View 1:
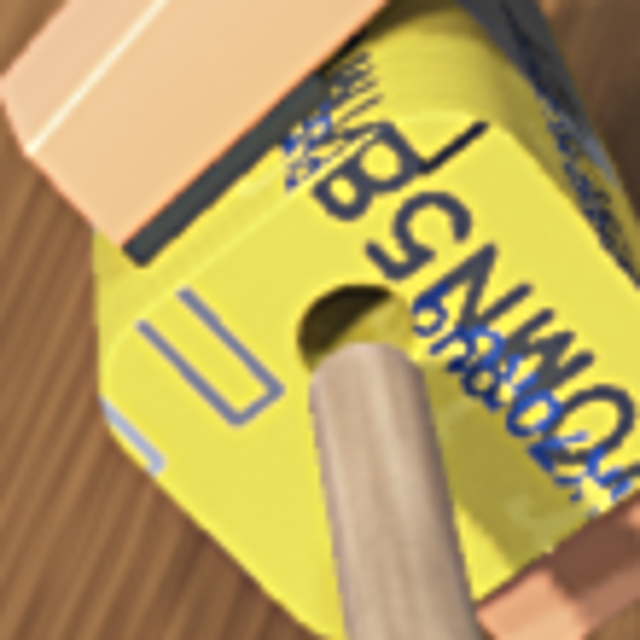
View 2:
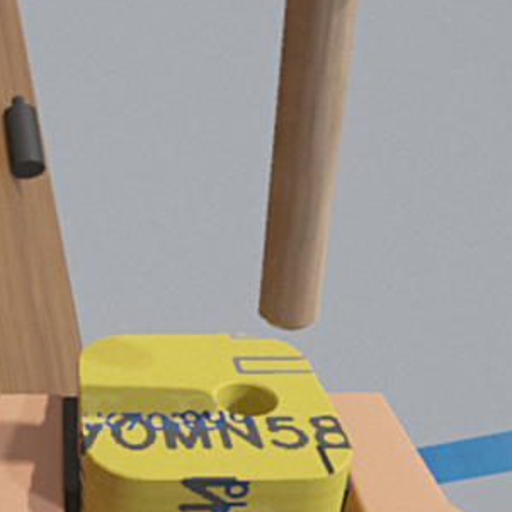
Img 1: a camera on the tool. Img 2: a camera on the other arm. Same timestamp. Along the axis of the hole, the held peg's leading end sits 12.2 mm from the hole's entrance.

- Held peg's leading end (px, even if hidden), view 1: (365, 384)
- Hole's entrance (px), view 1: (358, 340)
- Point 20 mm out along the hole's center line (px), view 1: (393, 501)
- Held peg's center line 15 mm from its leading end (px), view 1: (392, 525)
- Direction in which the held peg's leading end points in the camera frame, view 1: [-0.03, -0.62, 0.78]
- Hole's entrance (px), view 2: (245, 397)
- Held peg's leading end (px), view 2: (286, 321)
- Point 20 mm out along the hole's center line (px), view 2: (264, 257)
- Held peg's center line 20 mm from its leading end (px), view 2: (304, 159)
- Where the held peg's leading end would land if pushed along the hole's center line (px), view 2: (274, 404)
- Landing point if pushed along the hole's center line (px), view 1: (344, 291)

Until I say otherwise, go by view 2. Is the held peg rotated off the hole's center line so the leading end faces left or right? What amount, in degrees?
2 deg right

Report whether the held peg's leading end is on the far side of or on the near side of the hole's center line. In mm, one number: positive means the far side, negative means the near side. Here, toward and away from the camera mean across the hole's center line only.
-0.5

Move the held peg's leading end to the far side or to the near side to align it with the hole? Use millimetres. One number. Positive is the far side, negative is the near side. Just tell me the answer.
+0.5

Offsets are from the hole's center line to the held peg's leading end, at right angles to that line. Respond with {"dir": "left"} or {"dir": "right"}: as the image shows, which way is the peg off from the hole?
{"dir": "right"}

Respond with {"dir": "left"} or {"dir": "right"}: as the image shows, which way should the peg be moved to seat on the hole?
{"dir": "left"}
